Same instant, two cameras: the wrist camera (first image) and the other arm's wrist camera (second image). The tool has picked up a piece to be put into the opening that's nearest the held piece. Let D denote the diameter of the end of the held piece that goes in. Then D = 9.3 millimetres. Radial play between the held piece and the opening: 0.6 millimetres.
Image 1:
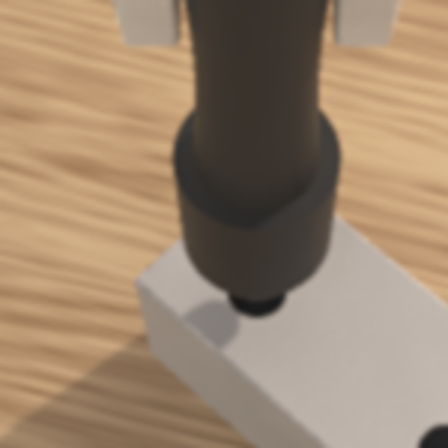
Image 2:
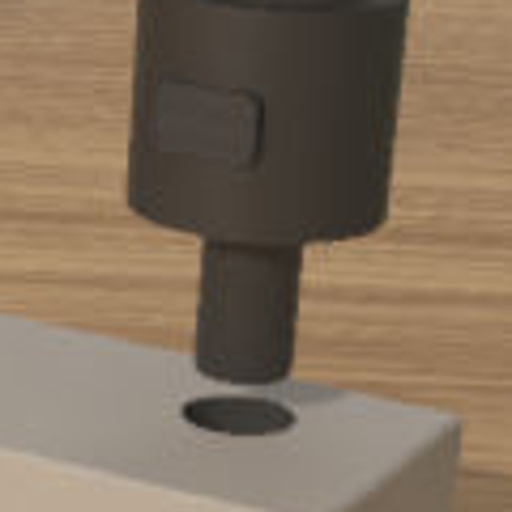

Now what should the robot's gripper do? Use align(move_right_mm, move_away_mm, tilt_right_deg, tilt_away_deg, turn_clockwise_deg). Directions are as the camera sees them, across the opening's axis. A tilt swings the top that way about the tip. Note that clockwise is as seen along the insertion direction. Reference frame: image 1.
align(0.0, 0.0, 0, 0, 0)
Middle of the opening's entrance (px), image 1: (256, 290)
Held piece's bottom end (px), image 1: (256, 278)
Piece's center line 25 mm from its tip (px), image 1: (256, 197)
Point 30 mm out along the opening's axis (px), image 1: (256, 195)
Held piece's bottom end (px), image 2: (242, 369)
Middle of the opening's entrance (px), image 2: (238, 415)
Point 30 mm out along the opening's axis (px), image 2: (265, 96)
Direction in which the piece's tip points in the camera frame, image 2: [-0.05, 0.88, 0.46]
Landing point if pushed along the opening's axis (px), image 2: (238, 415)
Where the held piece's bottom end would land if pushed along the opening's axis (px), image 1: (256, 290)
